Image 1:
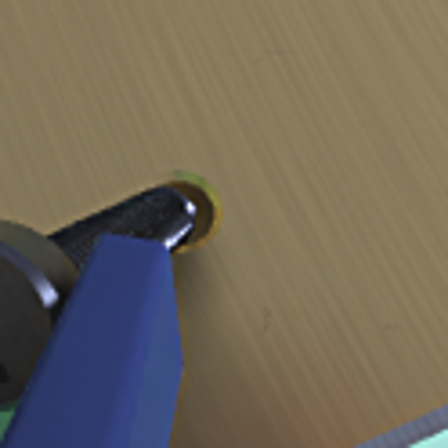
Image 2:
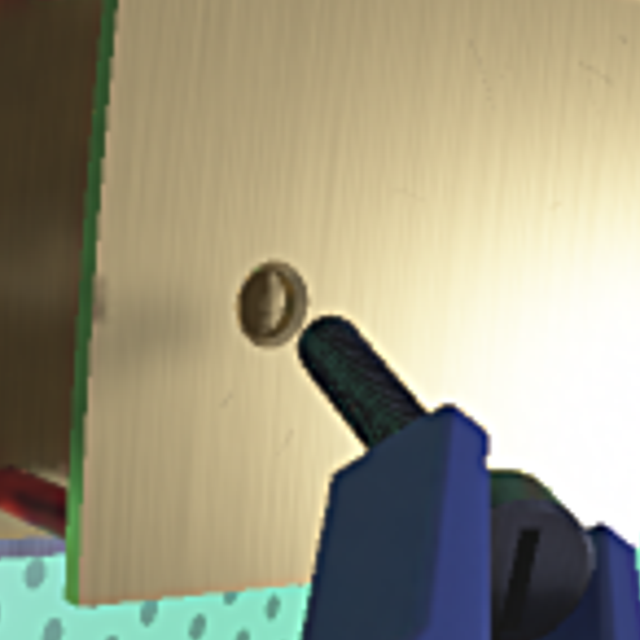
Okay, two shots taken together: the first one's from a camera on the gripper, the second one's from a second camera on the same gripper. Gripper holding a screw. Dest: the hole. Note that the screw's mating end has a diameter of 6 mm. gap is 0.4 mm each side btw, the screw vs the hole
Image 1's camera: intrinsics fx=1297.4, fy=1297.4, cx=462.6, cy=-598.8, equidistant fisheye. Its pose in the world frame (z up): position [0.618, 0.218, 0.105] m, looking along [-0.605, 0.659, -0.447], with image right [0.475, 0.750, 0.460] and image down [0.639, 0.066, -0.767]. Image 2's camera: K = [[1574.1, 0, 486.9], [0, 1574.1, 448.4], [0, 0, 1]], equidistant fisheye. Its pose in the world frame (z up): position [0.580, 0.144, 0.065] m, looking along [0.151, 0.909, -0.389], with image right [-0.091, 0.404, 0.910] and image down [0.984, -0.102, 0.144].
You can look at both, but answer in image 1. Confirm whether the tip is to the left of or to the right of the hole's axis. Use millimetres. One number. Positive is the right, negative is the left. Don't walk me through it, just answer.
0
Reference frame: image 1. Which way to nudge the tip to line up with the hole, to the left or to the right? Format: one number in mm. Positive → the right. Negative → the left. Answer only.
0
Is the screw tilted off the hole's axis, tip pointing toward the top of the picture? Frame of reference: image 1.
yes
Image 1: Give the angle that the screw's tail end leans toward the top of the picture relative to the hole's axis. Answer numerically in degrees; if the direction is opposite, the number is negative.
-21
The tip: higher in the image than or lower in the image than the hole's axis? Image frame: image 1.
lower
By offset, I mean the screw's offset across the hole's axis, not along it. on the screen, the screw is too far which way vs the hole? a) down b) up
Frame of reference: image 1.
a
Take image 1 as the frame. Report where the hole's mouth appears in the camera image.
[179, 211]
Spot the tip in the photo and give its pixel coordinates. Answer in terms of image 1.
[164, 217]
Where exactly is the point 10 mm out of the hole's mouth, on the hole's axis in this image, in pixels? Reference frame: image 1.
[171, 190]
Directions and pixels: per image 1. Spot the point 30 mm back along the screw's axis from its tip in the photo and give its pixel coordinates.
[49, 282]
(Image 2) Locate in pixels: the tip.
[326, 344]
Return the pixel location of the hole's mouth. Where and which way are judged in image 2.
[272, 304]
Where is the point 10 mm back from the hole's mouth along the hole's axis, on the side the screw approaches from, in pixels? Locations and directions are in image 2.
[335, 316]
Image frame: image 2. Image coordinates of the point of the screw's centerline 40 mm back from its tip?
[497, 553]
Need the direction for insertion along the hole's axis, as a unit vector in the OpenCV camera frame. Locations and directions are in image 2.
[-0.67, -0.17, 0.72]
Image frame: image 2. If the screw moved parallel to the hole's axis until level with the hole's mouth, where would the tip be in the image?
[256, 329]
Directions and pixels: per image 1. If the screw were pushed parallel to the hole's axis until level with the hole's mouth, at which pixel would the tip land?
[174, 238]
